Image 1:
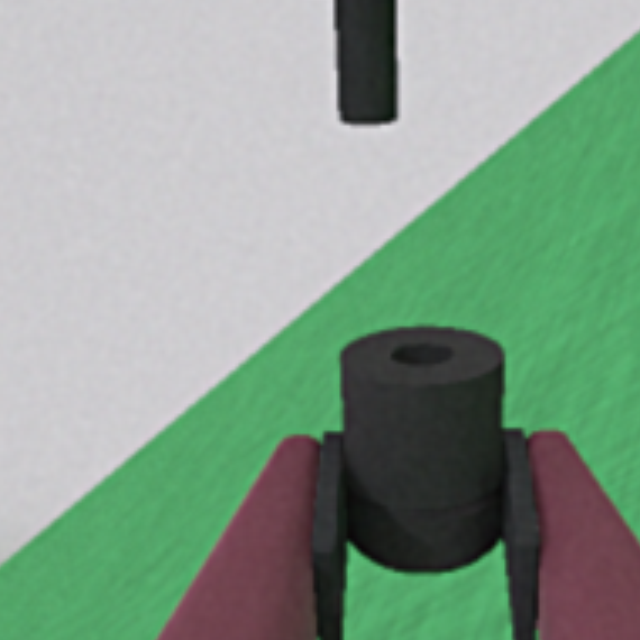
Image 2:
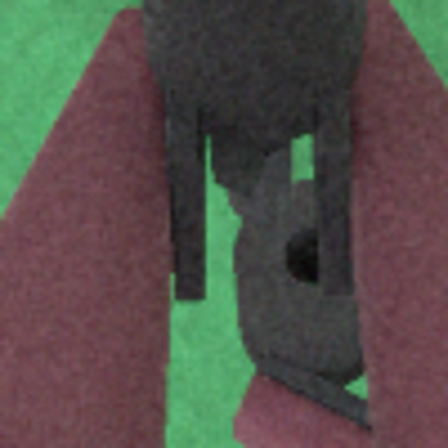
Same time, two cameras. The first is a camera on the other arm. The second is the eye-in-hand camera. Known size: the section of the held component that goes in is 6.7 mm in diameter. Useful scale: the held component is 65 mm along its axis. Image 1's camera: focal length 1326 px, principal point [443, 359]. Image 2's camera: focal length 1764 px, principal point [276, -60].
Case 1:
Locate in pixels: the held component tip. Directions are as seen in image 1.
[369, 120]
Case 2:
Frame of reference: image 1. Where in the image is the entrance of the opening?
[421, 353]
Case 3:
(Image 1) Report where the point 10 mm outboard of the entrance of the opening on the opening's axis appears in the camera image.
[420, 268]
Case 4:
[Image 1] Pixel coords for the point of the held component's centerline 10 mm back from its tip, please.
[365, 26]
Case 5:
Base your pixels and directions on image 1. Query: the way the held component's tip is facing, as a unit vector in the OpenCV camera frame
[0.01, 0.93, 0.36]
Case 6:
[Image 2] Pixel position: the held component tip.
[260, 193]
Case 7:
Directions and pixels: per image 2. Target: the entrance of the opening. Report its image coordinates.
[315, 255]
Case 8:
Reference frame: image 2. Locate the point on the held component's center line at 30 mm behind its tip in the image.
[255, 58]
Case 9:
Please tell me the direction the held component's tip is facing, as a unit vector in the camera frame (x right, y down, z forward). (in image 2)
[0.01, 0.51, 0.86]
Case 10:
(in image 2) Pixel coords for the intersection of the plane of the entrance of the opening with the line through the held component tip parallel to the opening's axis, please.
[263, 281]
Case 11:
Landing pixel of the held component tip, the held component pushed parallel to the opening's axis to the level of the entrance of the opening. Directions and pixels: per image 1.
[376, 342]
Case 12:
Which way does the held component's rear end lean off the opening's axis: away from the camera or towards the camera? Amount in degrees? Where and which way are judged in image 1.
0.0 degrees
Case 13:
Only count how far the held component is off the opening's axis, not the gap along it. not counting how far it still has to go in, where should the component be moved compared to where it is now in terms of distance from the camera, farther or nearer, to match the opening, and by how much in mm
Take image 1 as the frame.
nearer, 4.2 mm
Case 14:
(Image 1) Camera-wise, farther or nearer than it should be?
Farther
